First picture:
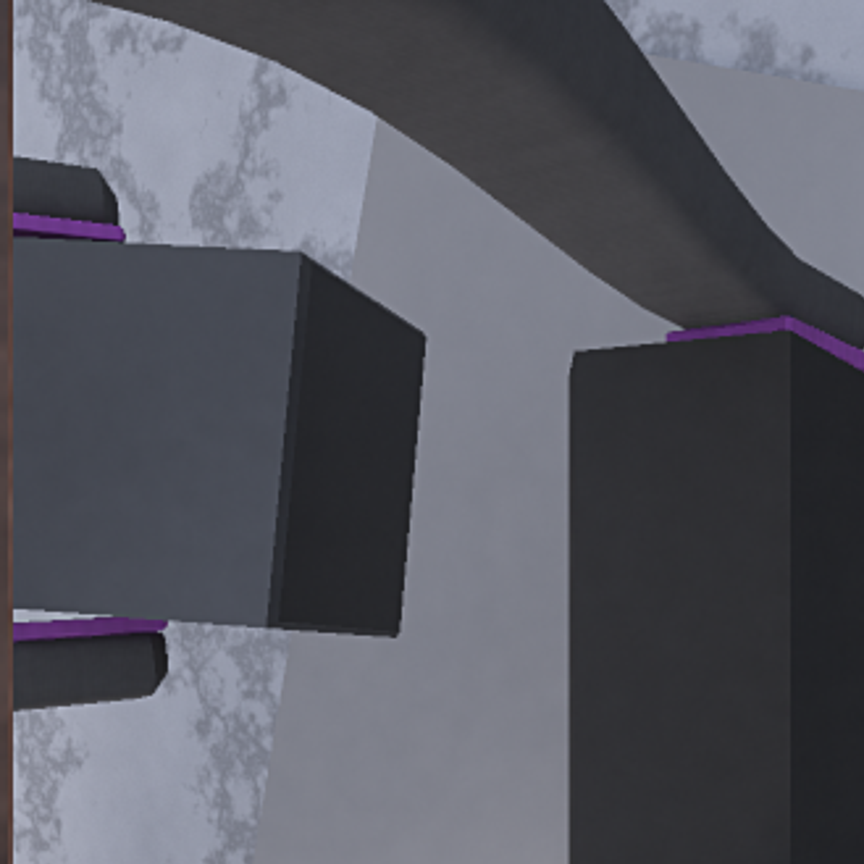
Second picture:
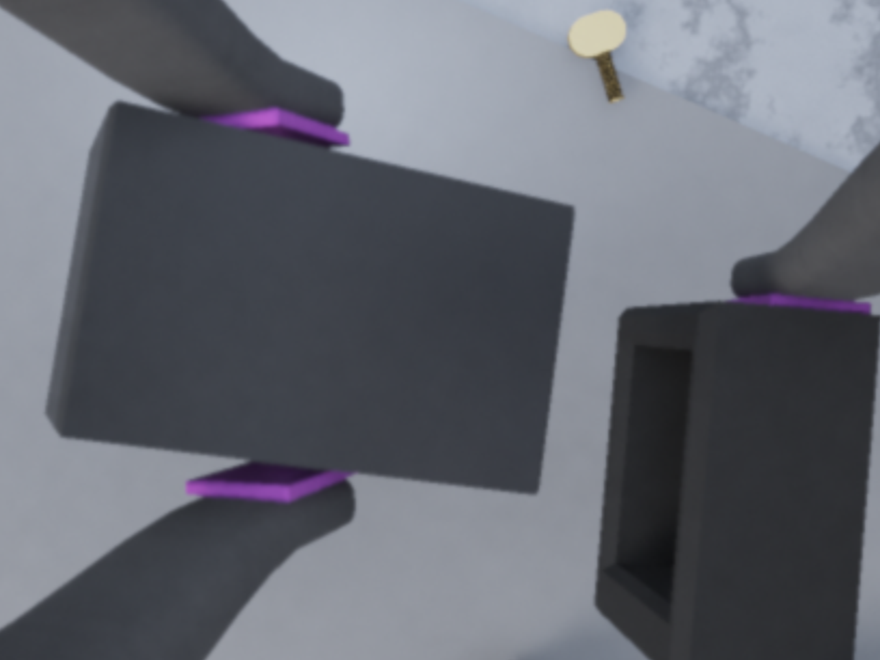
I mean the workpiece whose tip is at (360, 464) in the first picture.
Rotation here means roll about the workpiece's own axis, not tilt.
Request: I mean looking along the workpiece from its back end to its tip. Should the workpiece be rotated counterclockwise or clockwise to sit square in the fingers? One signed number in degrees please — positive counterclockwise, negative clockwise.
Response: -2
